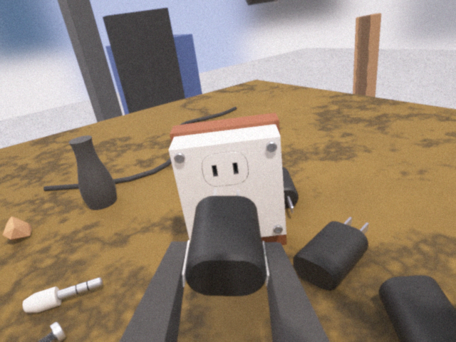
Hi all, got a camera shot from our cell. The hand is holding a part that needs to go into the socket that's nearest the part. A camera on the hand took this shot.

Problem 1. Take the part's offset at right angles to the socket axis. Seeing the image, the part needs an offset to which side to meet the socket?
The left

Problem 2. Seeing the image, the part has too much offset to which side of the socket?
The right

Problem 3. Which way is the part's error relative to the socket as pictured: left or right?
Right

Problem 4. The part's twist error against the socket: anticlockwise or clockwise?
The twist error is clockwise.

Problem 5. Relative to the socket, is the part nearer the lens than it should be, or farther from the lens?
Farther

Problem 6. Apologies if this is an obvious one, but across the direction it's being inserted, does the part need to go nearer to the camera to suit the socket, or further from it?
nearer

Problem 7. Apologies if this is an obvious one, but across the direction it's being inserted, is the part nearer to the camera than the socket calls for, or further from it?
further
